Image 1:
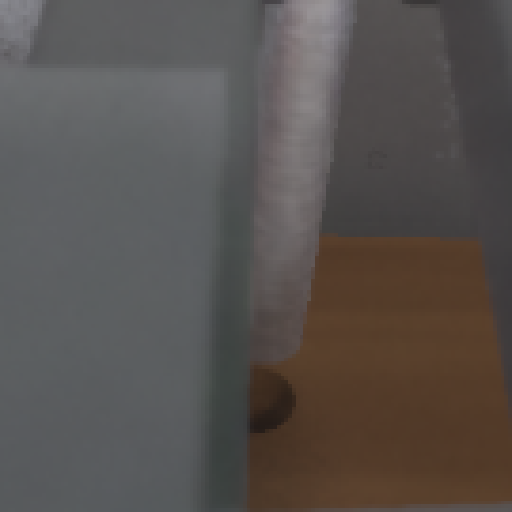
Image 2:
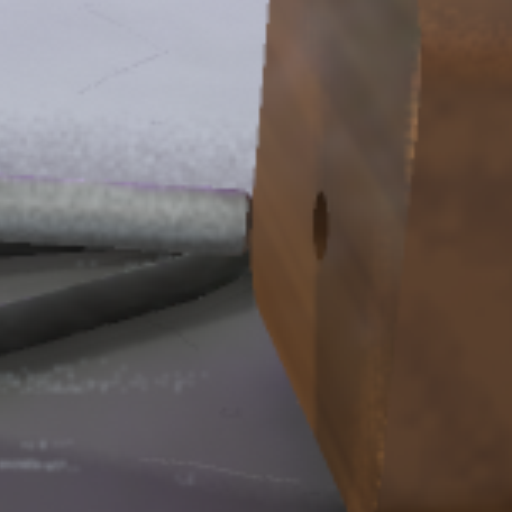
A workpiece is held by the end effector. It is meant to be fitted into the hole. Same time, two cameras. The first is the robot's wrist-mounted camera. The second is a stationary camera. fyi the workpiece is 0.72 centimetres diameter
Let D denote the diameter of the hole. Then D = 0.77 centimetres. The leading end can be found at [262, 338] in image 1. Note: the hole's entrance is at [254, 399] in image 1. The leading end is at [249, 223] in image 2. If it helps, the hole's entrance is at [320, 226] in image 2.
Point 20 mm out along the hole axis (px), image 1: [255, 233]
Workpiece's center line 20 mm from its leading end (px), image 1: [287, 168]
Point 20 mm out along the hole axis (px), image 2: [136, 225]
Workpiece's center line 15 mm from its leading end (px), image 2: [109, 214]
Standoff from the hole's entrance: 7.7 mm
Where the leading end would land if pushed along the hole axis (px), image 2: [319, 223]
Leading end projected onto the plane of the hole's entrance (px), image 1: [261, 399]

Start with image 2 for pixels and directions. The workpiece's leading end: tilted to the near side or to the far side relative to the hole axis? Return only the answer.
Near side

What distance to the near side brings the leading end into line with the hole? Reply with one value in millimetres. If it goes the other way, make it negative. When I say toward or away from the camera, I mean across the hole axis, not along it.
0.6

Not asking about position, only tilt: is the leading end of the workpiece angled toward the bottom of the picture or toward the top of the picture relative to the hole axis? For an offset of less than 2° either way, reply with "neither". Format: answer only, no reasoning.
Down

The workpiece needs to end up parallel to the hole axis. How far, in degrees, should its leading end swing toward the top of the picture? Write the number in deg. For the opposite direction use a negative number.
3
